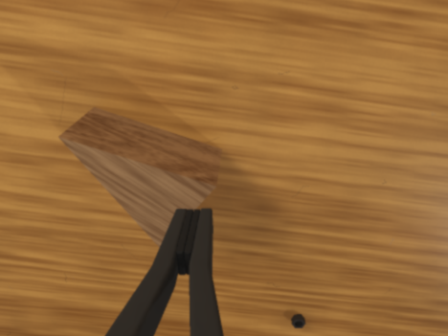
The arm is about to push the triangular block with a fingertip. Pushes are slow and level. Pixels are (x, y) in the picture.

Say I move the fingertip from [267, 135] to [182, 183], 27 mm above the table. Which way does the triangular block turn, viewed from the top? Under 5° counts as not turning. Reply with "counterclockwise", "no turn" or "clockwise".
clockwise

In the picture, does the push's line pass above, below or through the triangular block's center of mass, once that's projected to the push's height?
Below it

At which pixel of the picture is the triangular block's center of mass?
[156, 172]

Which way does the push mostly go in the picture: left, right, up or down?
left
